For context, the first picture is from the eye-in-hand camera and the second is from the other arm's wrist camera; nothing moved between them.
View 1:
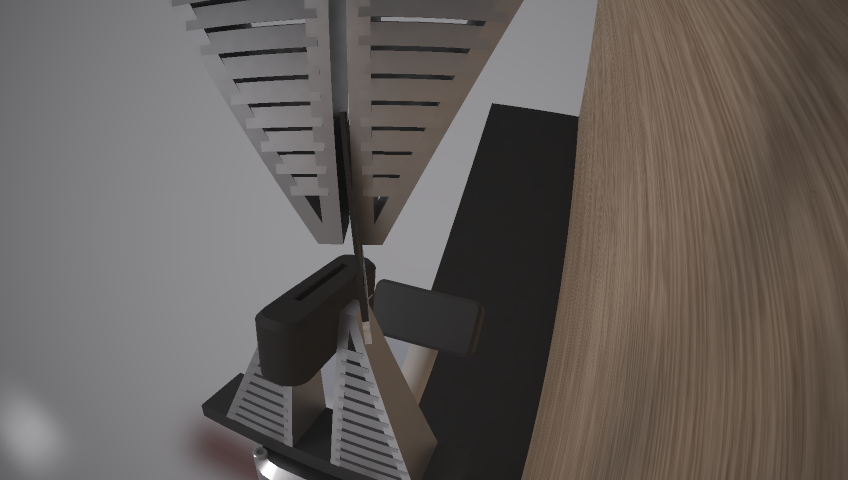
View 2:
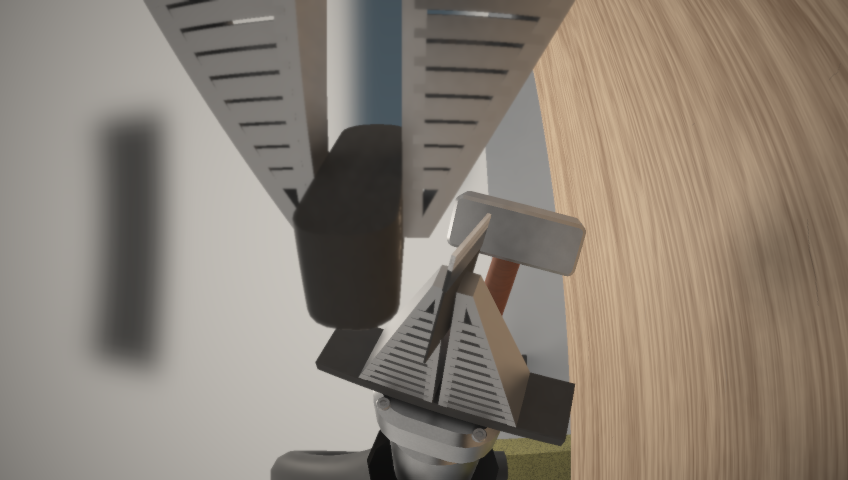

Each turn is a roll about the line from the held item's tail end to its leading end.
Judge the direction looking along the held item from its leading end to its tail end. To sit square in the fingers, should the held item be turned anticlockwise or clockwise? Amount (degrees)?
7° anticlockwise

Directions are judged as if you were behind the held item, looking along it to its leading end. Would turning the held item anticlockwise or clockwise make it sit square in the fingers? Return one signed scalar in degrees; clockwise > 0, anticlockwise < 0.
7
